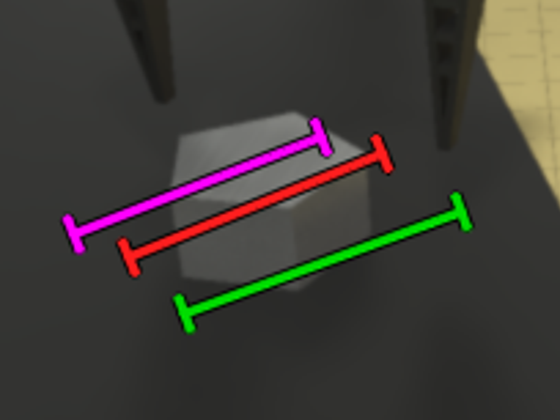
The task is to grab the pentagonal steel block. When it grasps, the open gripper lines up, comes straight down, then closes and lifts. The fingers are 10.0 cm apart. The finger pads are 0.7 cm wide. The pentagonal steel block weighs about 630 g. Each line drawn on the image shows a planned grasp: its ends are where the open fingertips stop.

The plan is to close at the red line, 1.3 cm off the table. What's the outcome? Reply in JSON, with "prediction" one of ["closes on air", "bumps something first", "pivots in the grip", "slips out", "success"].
{"prediction": "success"}
